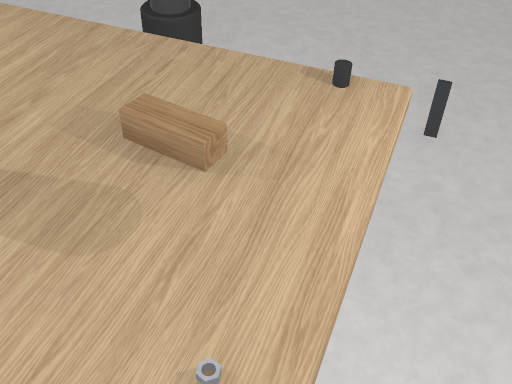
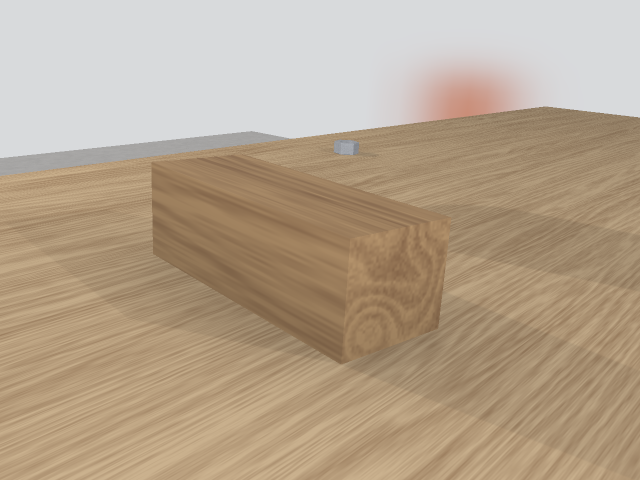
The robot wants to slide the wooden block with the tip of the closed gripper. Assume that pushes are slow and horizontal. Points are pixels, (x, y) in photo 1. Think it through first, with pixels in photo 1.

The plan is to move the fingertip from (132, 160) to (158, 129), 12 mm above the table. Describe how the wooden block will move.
Center of mass: (173, 130)
Looking along the push, its line passes 20 mm left of the center of mass.
Pushing on the left turns it clockwise.
Answer: It slides, and turns clockwise by about 35° (seen from above).
